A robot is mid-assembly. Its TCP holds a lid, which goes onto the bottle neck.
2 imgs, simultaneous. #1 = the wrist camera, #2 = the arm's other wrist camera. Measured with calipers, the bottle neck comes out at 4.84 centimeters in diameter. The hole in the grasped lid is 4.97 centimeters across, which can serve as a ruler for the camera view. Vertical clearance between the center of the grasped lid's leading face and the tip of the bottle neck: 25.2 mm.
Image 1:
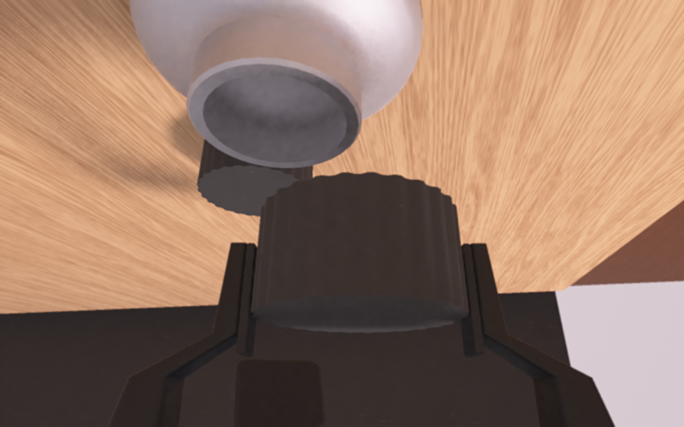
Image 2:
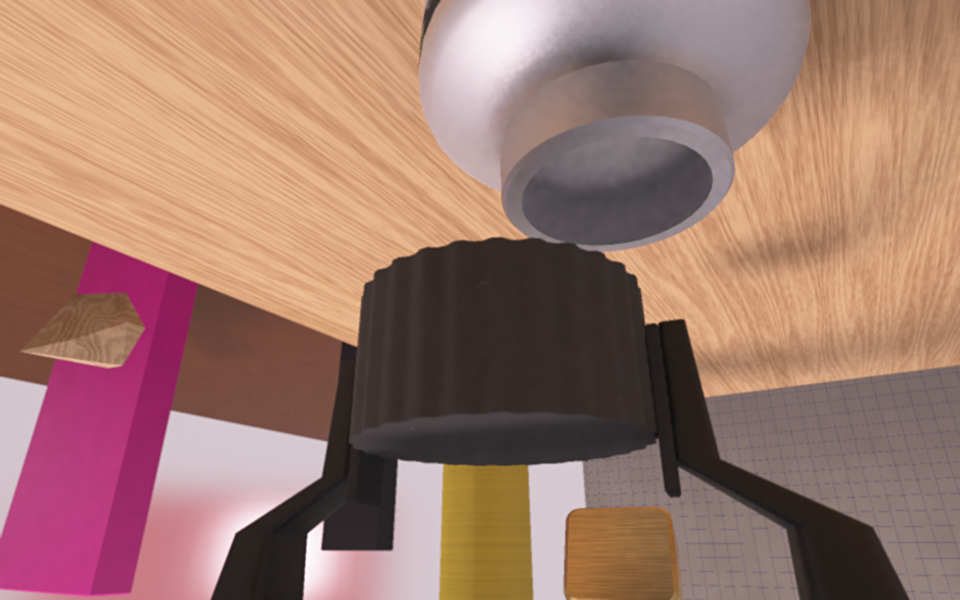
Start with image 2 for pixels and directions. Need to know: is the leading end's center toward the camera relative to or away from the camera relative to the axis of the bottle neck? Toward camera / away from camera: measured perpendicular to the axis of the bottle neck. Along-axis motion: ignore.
toward
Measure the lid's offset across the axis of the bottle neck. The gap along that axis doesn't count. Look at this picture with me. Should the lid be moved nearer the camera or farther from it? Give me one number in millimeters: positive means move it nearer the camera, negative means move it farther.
-4.3 mm
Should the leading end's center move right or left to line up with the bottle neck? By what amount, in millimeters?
right, 24.4 mm
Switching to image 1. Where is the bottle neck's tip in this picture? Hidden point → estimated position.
(276, 125)
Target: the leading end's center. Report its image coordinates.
(358, 220)
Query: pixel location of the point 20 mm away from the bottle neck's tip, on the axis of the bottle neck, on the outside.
(271, 188)
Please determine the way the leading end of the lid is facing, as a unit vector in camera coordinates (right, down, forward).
[0.01, -0.92, 0.39]
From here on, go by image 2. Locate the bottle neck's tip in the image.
(614, 199)
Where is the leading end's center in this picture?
(500, 306)
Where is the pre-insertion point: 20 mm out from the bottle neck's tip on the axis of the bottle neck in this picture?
(623, 283)
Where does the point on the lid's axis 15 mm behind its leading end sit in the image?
(501, 380)
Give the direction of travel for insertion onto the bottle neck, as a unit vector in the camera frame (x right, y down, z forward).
[0.00, -0.92, 0.39]
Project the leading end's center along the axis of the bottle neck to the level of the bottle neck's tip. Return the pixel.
(498, 198)
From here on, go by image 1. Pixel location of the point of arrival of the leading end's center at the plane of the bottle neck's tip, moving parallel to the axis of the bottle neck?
(356, 144)
